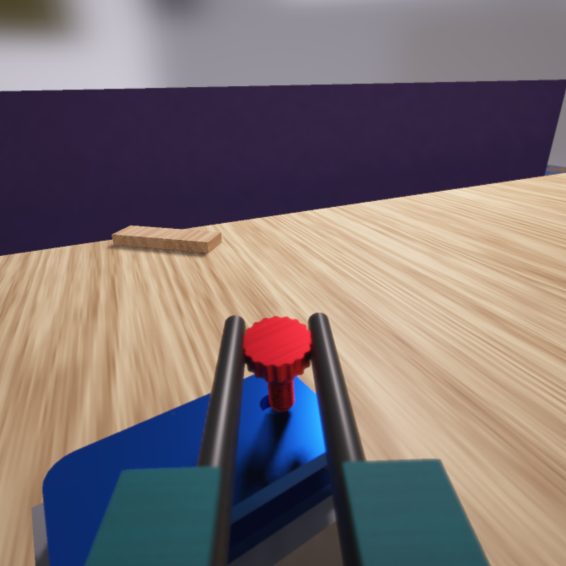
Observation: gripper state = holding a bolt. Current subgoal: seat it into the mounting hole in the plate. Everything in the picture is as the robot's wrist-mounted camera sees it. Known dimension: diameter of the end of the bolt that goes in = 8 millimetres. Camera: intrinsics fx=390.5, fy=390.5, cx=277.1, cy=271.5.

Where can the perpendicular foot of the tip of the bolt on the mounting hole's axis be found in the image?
(274, 397)
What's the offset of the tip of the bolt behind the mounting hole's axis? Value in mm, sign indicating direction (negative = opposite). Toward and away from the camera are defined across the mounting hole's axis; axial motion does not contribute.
-1.7
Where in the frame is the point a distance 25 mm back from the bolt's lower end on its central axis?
(277, 342)
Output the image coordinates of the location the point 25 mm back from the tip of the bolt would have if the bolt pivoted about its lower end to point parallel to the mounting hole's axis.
(279, 332)
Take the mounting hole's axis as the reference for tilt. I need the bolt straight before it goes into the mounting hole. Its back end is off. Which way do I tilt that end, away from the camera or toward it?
Away from the camera.
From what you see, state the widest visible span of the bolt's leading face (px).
25 px
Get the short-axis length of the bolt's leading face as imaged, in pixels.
21 px
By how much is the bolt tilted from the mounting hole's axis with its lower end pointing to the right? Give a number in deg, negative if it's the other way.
2
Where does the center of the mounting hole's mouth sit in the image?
(274, 403)
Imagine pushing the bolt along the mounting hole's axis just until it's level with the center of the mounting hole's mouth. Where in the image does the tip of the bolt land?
(282, 407)
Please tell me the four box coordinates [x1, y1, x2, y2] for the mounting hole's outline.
[259, 393, 289, 414]
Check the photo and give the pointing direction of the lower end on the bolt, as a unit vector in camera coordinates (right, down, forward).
[0.06, 0.82, 0.56]
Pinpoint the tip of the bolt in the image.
(281, 401)
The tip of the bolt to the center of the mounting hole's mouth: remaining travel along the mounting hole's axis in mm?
2.4 mm
